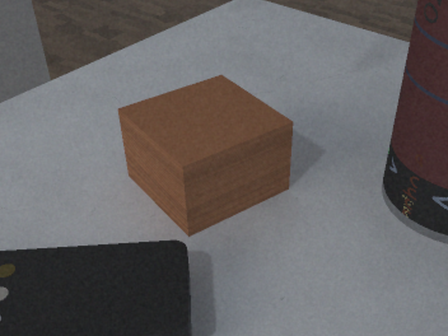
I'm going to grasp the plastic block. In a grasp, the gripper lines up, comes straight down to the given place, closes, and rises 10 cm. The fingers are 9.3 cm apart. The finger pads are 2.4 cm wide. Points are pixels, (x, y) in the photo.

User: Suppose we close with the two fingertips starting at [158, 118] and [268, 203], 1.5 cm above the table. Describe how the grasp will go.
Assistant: It's held firmly, and lifts cleanly.
